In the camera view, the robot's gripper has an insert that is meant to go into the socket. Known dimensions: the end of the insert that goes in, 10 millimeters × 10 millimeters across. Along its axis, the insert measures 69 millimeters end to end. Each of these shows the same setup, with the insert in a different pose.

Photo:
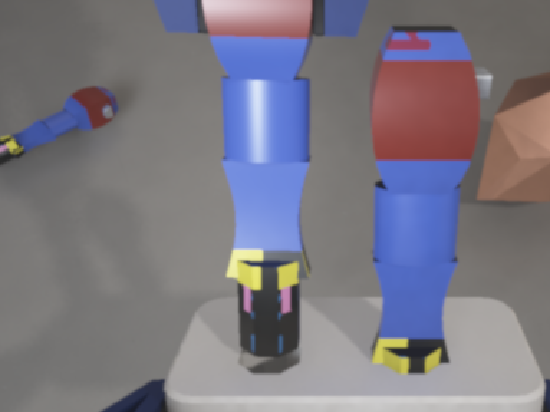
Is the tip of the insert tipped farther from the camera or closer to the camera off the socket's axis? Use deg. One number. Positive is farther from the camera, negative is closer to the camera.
-5
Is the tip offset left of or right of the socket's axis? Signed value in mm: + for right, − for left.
0.2
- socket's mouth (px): (270, 355)

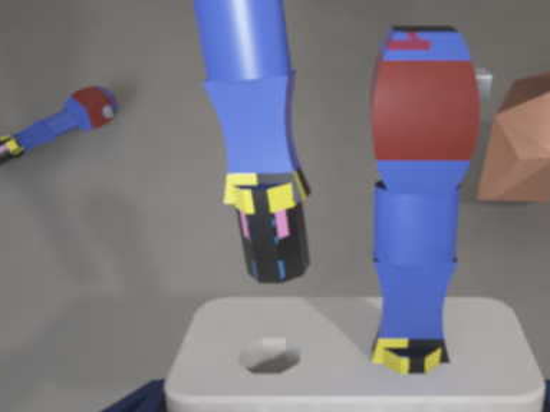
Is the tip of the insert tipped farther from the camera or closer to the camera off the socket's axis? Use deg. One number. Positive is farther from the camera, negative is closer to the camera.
-3
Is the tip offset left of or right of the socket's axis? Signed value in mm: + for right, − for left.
2.5
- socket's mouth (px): (270, 355)

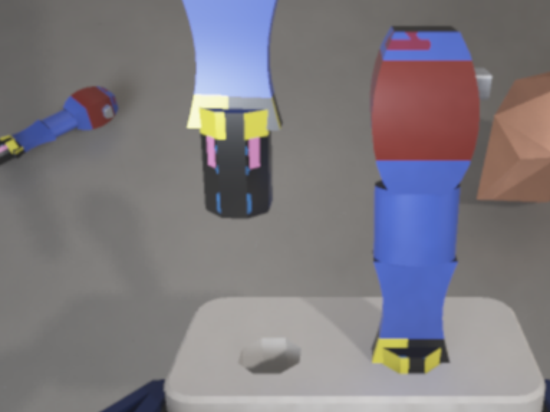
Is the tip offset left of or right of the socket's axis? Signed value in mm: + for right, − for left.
-3.2
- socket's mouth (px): (270, 355)

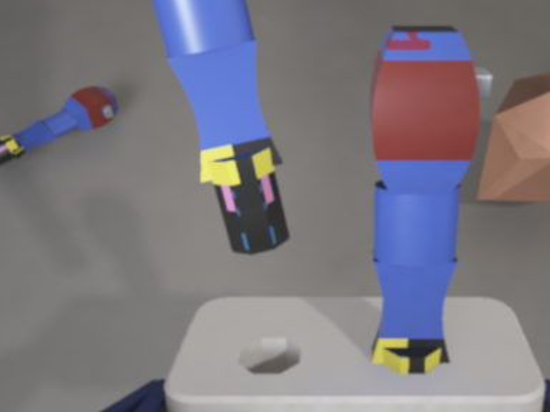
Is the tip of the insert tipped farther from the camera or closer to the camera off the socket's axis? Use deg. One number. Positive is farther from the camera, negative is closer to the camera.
-2
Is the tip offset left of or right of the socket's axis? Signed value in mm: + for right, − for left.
-0.3
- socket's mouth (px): (270, 355)

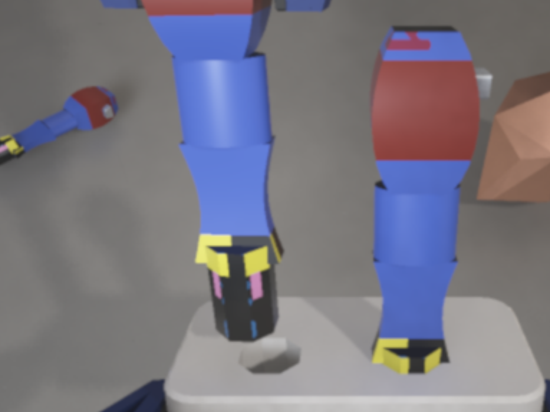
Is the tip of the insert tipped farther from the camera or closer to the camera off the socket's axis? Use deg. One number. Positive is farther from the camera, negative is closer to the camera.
1
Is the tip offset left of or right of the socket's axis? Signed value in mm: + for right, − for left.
-3.4
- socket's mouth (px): (270, 355)

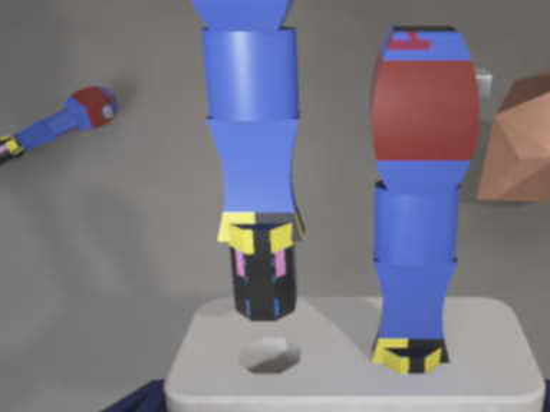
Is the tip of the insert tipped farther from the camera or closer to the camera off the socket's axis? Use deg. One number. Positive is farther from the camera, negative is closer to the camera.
0
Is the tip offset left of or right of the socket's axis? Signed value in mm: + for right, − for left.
0.0
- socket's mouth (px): (270, 355)
